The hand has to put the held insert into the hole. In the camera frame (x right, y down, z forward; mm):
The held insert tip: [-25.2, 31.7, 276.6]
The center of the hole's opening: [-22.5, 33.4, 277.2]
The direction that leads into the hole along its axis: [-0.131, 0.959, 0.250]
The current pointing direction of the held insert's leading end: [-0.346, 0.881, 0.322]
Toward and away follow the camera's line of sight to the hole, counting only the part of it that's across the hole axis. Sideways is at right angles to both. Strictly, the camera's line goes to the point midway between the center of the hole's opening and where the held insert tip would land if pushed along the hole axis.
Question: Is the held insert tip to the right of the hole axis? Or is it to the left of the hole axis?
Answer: left
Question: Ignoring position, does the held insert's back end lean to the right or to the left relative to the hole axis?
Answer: right
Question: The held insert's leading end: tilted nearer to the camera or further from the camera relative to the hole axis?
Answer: further
